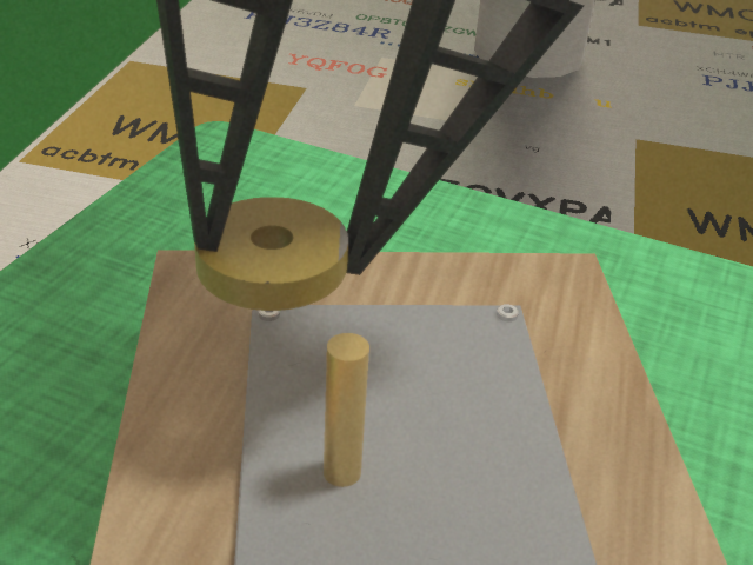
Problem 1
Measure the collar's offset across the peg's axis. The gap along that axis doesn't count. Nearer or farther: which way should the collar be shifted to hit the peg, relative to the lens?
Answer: Nearer

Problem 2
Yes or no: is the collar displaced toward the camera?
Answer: No

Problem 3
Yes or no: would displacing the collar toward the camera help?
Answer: Yes

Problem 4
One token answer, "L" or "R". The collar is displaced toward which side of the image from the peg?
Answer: L
